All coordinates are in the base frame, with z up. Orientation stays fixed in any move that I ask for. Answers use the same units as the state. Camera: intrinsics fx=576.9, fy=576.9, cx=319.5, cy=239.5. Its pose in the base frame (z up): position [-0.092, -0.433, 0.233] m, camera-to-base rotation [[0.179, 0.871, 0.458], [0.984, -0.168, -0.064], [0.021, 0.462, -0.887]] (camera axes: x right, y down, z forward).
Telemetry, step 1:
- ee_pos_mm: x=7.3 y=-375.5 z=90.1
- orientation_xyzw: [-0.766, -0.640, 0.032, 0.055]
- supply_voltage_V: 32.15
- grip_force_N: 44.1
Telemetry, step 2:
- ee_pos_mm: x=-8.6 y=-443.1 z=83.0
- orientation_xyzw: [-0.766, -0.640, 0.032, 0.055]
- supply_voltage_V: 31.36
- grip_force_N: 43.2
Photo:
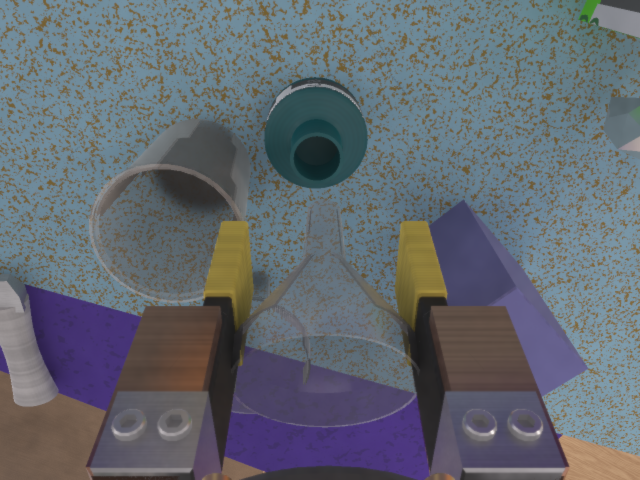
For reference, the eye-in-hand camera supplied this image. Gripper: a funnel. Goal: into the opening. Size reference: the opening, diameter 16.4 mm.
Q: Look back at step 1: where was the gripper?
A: x=7.3 y=-375.5 z=90.1

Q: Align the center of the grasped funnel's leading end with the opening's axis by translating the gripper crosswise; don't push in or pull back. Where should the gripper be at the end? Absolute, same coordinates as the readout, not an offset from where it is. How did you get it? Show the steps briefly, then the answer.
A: Now at x=-8.6 y=-443.1 z=83.0
Move by x=-9.1 y=-0.2 z=0.0
x: -8.6 - 9.1 = -17.7
y: -443.1 - 0.2 = -443.3
z: 83.0 + 0.0 = 83.0
Answer: x=-17.7 y=-443.3 z=83.0

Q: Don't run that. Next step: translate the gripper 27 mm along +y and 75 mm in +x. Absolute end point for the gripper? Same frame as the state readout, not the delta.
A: x=66.4 y=-416.1 z=83.0

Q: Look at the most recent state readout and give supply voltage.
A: 31.36 V
